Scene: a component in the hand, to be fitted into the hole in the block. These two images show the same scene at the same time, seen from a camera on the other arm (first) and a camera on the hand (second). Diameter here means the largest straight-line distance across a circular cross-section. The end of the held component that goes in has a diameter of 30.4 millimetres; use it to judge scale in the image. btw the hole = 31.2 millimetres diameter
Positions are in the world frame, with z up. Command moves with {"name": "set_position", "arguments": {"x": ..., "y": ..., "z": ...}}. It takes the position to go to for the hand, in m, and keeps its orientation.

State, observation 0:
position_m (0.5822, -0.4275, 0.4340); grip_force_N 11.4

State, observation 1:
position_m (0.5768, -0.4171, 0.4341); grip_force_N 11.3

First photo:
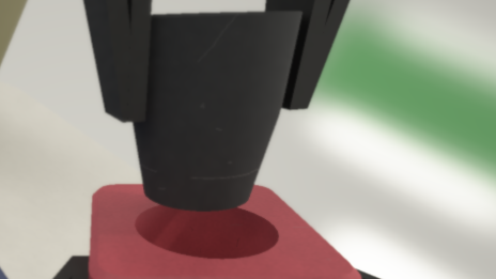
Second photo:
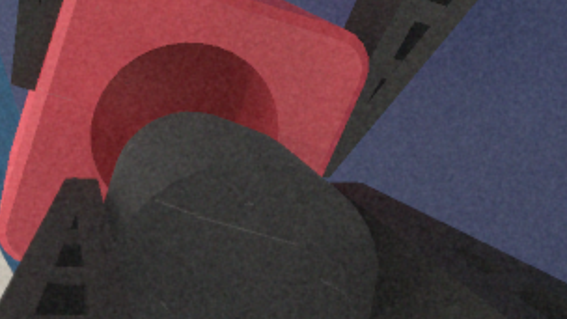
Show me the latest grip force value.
11.3 N
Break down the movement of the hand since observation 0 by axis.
(-0.0054, 0.0104, 0.0001)
